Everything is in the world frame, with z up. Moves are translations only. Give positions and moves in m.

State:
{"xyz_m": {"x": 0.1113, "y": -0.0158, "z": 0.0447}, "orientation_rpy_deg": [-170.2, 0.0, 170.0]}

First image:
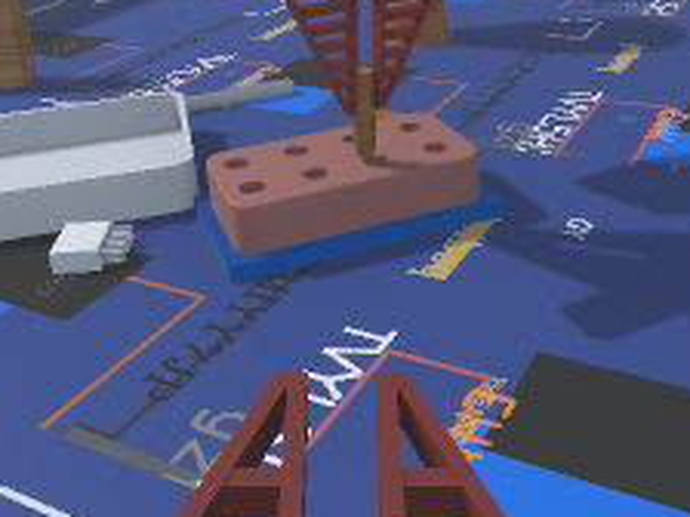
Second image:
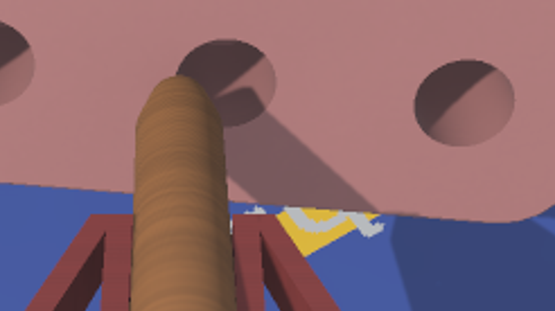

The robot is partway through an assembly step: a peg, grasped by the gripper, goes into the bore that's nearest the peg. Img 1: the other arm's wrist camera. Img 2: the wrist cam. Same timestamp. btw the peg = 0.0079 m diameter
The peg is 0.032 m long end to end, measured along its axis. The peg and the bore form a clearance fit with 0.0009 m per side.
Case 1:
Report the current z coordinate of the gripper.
0.0447

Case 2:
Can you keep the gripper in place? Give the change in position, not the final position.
{"x": 0.0000, "y": 0.0000, "z": 0.0000}

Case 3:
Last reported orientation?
[-170.2, 0.0, 170.0]

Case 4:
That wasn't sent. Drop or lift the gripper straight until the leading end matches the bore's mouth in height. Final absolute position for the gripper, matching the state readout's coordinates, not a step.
{"x": 0.1113, "y": -0.0158, "z": 0.0419}
